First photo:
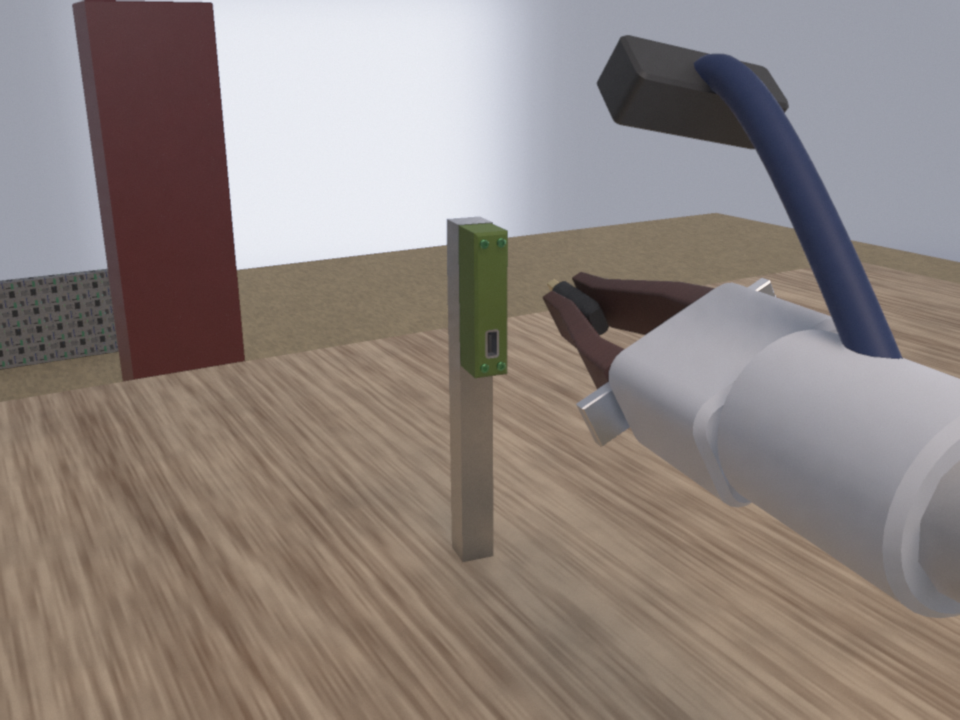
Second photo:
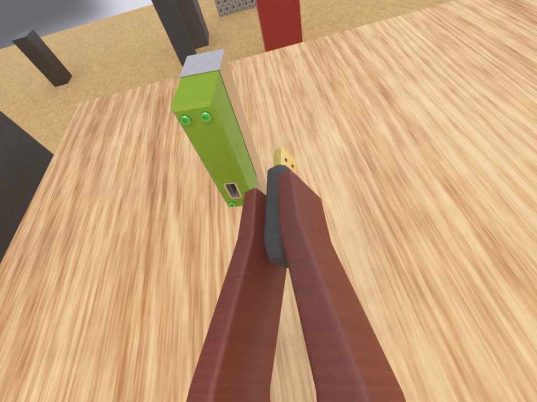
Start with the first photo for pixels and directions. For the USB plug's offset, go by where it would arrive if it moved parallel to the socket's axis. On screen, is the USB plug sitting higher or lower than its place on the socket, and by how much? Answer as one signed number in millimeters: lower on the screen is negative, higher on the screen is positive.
+25.0 mm
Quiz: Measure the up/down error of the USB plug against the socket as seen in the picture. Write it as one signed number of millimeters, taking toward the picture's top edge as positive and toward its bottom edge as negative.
+25.0 mm
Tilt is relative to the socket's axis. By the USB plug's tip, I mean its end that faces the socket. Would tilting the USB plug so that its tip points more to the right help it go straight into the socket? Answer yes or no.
no
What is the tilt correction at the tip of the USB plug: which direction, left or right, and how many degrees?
Left, 2°
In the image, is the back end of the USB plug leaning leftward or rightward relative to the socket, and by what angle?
Leftward, 2°
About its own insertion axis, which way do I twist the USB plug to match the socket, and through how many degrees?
Clockwise, through 27 degrees.
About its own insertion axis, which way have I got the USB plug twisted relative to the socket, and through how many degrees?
Counterclockwise, through 27 degrees.
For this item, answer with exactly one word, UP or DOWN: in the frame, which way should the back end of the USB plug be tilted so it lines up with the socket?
UP
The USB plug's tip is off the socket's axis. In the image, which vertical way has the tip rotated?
Up
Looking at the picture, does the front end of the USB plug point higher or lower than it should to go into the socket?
higher
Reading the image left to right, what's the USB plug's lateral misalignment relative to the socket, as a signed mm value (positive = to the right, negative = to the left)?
+33.2 mm
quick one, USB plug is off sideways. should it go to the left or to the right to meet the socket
to the left
